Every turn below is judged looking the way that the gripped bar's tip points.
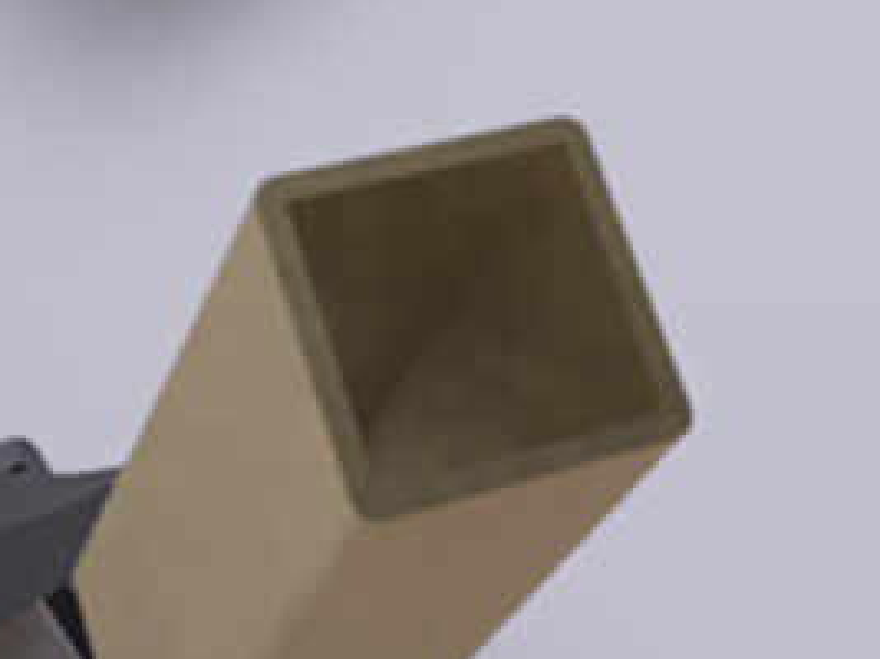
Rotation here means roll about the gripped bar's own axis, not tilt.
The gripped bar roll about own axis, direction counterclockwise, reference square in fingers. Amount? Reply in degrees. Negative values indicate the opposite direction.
19.5
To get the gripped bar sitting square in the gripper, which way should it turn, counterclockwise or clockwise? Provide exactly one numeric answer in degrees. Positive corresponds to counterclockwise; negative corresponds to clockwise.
-19.5
